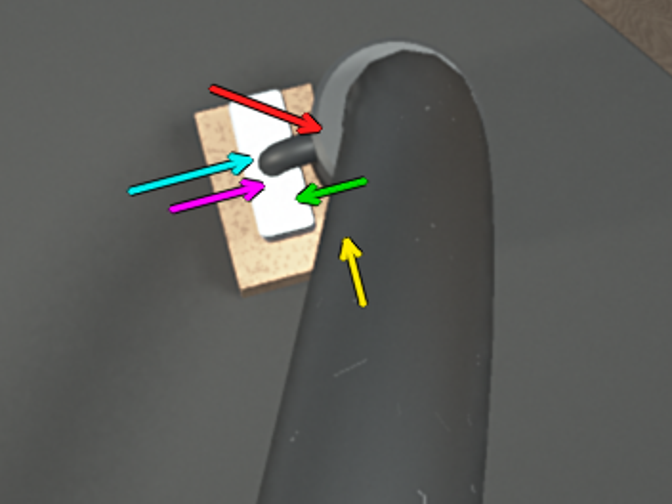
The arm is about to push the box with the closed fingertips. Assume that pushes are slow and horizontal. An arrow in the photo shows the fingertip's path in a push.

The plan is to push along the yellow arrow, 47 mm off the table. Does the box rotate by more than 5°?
Yes
